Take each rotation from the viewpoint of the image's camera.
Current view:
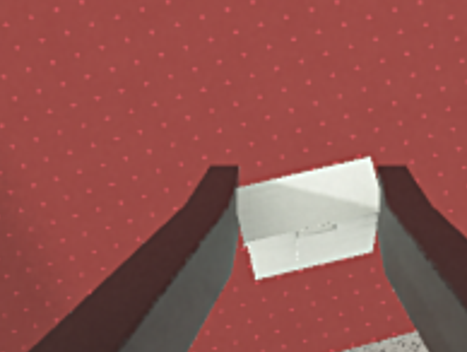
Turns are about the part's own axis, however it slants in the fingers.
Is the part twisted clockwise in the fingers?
No

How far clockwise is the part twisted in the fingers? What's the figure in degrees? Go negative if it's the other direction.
-14

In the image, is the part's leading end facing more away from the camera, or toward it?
Away
